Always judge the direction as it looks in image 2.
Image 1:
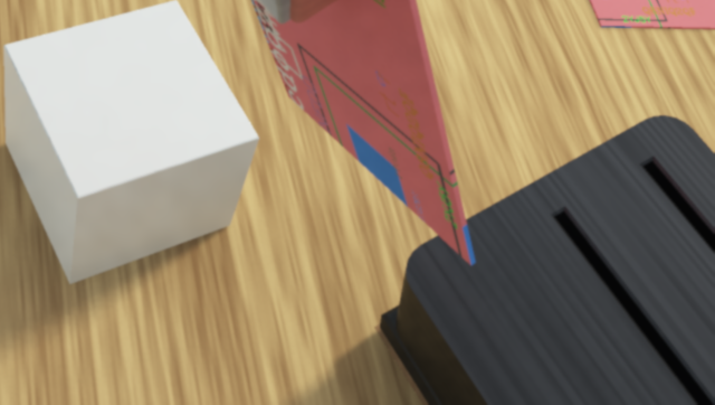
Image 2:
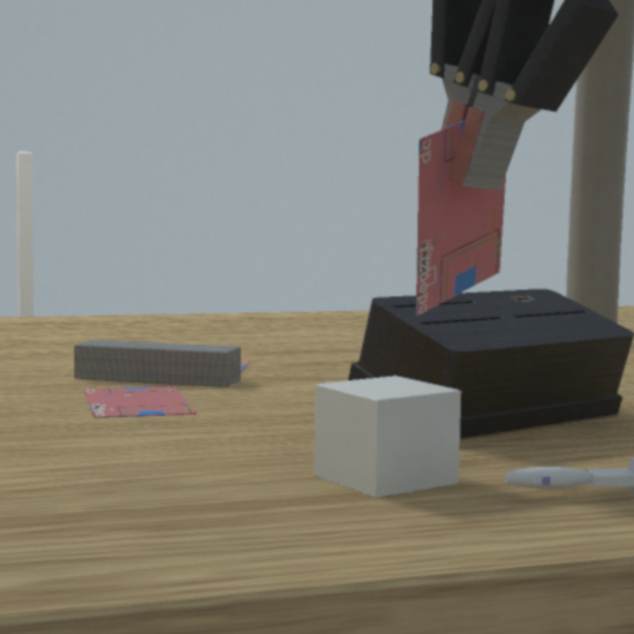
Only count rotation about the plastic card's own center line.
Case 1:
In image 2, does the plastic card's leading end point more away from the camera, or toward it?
away
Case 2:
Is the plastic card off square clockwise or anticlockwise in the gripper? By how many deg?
0.2° clockwise
